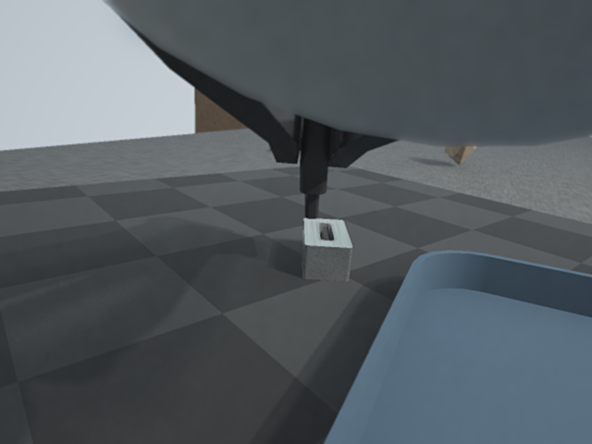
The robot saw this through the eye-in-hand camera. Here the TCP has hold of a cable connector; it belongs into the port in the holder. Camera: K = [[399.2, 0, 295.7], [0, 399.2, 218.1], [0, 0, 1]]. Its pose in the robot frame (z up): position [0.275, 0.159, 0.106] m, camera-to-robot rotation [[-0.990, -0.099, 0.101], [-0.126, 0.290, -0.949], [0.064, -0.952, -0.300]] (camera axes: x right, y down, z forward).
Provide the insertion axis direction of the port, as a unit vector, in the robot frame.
[0.00, 0.00, -1.00]
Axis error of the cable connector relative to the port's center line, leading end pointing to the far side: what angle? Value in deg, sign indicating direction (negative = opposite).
10.7
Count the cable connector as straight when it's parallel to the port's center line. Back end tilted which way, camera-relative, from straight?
Toward the camera.
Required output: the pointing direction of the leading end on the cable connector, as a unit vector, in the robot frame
[-0.02, -0.19, -0.98]
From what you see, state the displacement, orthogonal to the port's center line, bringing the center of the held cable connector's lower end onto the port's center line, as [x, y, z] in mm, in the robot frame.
[-6.9, -3.3, 0.0]
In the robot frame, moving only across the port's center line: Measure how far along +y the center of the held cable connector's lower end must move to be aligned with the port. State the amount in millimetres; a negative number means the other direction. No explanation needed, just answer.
-3
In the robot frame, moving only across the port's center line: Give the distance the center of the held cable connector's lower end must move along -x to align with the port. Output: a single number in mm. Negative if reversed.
7
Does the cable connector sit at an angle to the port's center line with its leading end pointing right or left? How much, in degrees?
right, 1.4°
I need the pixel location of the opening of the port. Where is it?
[326, 231]
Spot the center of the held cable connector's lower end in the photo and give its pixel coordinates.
[311, 206]
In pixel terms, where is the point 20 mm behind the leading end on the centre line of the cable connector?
[313, 160]
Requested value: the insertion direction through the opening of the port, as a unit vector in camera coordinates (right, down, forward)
[-0.06, 0.95, 0.30]
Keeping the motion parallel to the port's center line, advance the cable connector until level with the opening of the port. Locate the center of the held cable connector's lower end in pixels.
[309, 232]
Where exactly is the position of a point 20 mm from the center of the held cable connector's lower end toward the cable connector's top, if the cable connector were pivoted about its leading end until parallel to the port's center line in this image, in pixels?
[314, 157]
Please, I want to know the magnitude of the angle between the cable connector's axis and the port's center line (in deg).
10.8°
